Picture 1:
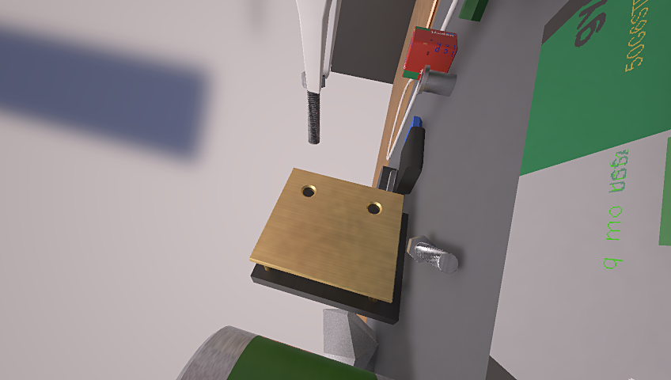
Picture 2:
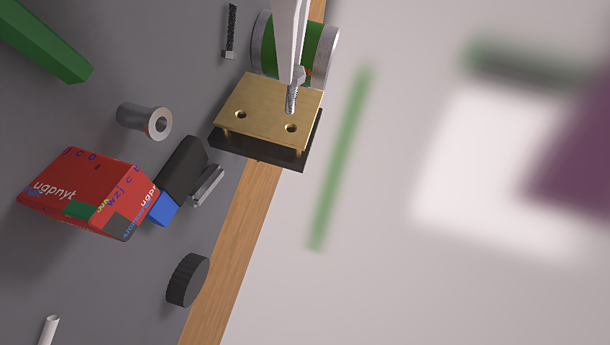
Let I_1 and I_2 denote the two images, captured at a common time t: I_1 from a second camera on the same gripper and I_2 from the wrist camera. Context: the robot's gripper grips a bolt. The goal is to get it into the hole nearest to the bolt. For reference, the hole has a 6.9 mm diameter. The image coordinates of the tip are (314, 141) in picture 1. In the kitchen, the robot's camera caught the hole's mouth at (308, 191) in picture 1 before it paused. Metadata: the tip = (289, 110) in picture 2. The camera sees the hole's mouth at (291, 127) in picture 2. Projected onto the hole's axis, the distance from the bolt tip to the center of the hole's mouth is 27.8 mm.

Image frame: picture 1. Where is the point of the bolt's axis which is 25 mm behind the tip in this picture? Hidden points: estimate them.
(313, 93)
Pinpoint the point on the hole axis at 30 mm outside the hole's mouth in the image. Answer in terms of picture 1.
(308, 153)
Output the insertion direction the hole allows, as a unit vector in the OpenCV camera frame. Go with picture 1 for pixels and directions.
[-0.07, 0.61, 0.79]
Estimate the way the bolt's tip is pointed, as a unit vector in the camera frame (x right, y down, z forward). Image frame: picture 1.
[-0.03, 0.76, 0.65]
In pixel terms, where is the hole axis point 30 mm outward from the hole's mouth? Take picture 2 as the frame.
(293, 95)
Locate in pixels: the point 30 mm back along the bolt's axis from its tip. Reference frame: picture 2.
(294, 76)
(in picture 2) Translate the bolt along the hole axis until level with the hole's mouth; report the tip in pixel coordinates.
(287, 139)
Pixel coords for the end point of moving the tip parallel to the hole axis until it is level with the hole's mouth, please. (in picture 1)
(313, 176)
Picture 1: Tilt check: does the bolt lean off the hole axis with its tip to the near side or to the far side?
Near side
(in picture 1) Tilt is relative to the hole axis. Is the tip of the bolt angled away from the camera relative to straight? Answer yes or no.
no
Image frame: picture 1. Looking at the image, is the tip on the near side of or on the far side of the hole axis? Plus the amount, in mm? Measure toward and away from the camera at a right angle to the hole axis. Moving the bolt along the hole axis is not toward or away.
Far side, 10.5 mm
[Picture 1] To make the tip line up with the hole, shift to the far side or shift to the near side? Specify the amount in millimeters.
Near side, 10.5 mm
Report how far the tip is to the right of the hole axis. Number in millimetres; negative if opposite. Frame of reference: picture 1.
2.6
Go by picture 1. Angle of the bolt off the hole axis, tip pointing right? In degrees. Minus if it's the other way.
2
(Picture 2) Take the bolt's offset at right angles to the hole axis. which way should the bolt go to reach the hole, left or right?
right
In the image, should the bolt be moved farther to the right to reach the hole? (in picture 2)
Yes
